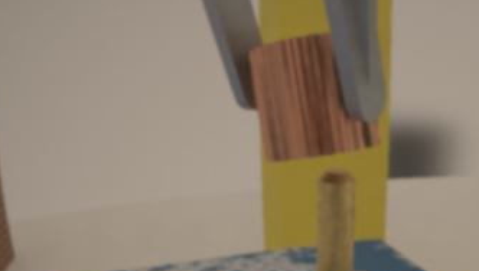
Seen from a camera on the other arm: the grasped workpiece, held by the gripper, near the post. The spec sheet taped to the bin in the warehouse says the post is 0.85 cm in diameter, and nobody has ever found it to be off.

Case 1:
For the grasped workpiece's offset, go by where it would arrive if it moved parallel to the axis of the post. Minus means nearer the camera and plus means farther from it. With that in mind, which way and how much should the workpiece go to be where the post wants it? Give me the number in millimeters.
+3.7 mm
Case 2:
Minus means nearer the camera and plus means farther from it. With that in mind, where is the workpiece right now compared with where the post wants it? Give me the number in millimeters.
-3.7 mm
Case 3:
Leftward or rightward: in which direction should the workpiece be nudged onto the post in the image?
Rightward
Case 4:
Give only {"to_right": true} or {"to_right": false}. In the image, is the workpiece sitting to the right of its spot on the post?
{"to_right": false}
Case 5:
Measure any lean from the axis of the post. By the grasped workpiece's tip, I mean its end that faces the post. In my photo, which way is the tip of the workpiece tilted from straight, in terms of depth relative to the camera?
Toward the camera
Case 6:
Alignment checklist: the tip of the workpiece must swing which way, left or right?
left
